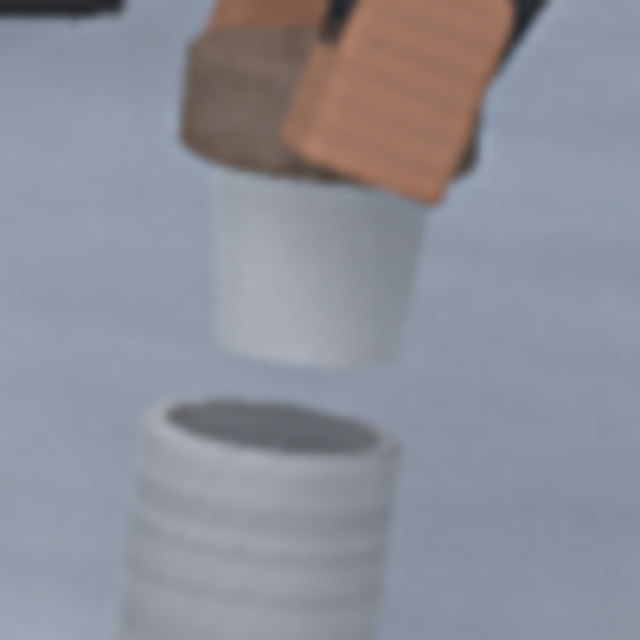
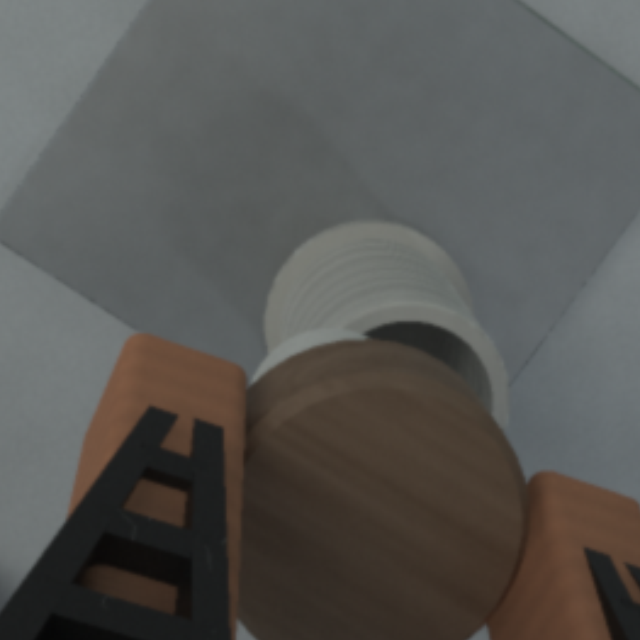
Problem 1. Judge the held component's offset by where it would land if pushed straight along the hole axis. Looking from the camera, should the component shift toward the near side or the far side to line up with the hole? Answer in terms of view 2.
Far side
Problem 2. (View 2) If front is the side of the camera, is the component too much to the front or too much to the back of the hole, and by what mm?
Too much to the front, 7.5 mm.
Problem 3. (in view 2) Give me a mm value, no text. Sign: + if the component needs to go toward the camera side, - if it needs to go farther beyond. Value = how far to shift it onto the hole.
-7.5
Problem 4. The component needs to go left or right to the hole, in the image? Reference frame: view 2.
Right
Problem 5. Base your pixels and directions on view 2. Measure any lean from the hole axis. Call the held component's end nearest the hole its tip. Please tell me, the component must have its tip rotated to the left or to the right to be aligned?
To the right.
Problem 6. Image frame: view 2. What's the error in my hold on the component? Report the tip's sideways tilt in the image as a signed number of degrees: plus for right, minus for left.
-2°
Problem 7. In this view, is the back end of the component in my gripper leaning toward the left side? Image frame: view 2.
No
